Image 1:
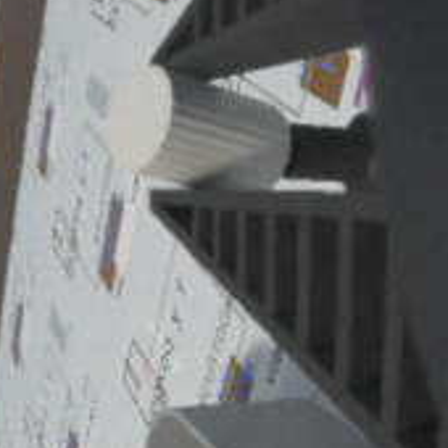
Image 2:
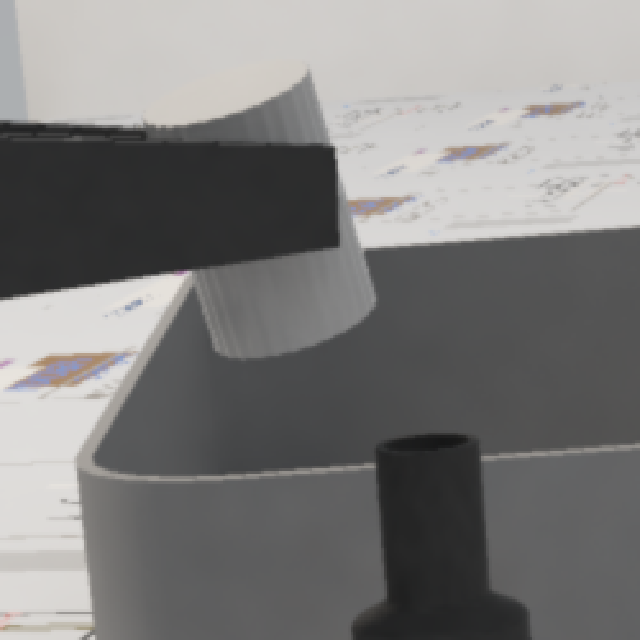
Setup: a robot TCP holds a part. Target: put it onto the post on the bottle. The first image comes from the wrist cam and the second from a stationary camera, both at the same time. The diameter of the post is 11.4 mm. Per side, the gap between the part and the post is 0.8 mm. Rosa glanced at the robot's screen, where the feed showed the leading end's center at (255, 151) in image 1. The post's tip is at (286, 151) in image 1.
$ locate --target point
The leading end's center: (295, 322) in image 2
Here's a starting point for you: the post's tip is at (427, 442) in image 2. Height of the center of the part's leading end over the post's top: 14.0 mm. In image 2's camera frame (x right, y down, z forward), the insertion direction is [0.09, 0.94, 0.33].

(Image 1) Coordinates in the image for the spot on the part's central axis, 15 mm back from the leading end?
(189, 132)
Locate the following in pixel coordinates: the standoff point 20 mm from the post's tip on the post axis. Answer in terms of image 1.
(194, 144)
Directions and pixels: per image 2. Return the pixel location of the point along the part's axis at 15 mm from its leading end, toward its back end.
(254, 188)
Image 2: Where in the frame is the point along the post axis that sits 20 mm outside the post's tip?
(413, 254)
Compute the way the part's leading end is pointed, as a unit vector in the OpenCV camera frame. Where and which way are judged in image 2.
[0.28, 0.83, 0.48]
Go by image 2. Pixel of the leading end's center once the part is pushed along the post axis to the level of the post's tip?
(306, 453)
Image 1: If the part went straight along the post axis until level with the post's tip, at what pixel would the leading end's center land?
(321, 155)
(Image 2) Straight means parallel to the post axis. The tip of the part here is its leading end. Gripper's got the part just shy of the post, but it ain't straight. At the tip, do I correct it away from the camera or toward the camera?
Toward
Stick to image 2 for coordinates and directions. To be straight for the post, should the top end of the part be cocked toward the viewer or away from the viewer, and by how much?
Away from the viewer, 10°
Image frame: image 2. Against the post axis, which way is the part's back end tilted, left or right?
left
